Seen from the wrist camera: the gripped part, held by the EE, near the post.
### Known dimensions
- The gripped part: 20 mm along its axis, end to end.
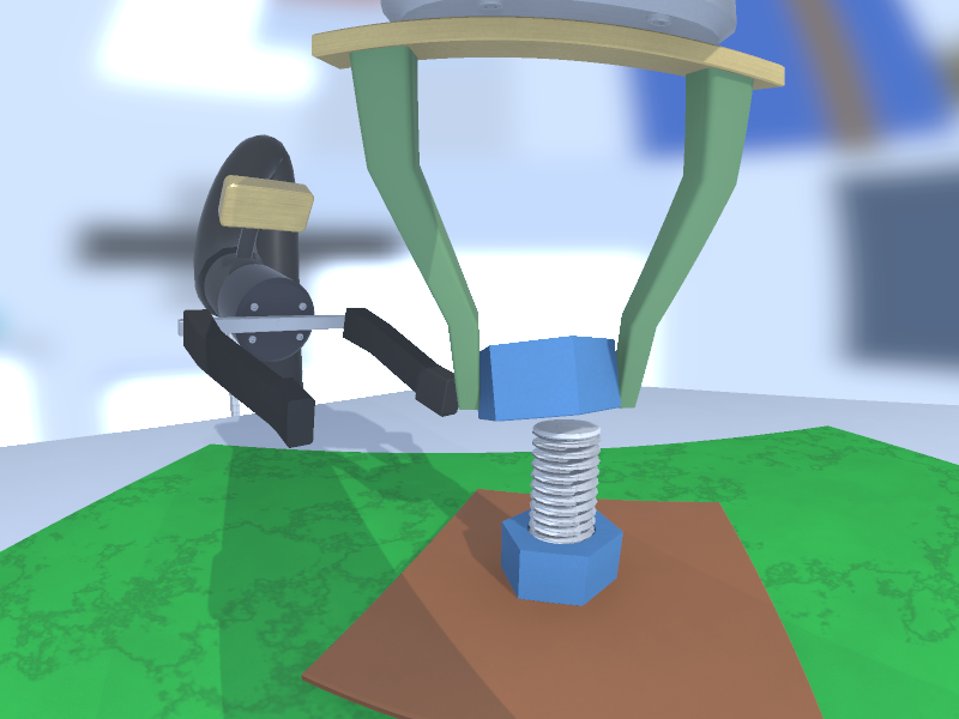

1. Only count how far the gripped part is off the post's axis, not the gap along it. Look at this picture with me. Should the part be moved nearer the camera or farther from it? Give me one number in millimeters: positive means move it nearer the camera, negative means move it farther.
-13.5 mm
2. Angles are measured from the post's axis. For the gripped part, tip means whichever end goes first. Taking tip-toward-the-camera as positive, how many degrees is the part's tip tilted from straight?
9 degrees
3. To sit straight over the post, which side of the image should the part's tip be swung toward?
Left
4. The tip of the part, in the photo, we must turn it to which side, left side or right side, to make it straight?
left
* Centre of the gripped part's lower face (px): [548, 413]
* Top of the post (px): [566, 426]
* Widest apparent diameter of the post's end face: 64 px
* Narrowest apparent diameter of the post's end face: 15 px
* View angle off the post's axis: 77 degrees
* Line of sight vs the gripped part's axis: 87 degrees
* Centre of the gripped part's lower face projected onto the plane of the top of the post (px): [547, 435]
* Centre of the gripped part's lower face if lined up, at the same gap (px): [567, 406]
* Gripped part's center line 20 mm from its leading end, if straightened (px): [549, 347]
